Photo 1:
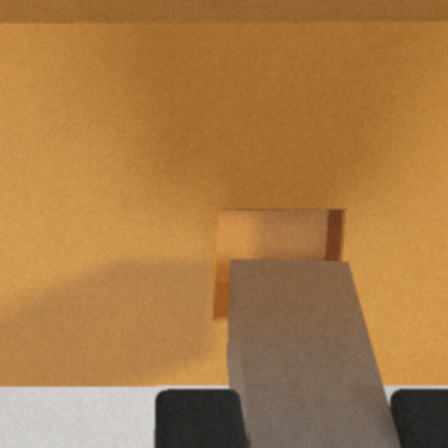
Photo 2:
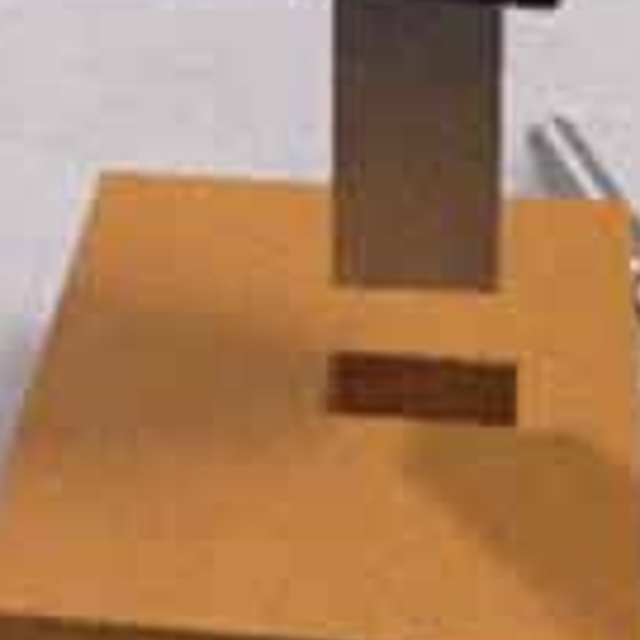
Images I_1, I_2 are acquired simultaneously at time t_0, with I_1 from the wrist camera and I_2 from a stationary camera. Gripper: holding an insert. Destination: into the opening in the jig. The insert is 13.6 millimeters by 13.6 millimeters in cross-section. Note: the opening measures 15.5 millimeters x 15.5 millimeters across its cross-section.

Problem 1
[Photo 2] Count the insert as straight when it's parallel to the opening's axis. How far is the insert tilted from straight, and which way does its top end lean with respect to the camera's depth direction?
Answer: 3 degrees, top end toward the camera

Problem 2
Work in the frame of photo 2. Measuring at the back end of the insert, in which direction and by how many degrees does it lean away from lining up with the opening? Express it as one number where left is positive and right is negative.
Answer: +2°

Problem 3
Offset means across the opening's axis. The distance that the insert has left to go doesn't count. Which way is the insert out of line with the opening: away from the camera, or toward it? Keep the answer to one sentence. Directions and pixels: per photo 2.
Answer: It is out of line toward the camera.

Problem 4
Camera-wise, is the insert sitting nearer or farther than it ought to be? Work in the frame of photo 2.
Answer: nearer

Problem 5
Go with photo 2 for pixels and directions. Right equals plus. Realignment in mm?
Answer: 1.0 mm

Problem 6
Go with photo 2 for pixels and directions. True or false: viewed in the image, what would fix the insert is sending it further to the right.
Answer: True
